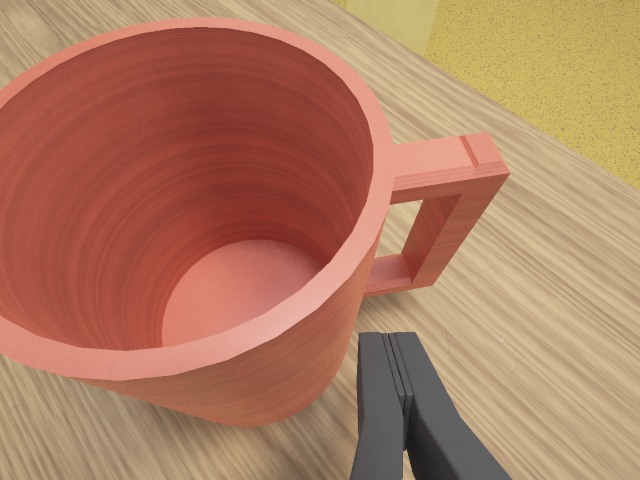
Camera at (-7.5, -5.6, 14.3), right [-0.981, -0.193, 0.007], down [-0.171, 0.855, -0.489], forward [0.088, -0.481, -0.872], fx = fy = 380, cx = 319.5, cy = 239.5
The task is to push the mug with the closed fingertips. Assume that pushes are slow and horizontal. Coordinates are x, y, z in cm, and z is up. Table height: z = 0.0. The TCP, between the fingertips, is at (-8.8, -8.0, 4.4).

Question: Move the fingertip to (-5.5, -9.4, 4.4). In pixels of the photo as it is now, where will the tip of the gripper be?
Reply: (274, 285)

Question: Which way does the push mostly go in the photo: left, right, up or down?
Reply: left

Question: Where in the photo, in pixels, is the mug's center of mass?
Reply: (255, 273)

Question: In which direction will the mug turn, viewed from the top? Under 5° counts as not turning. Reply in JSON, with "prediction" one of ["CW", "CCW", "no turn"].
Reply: {"prediction": "no turn"}

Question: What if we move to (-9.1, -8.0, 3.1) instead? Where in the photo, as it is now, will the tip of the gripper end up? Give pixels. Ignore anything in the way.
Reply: (390, 370)

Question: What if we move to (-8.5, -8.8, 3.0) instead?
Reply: (372, 339)
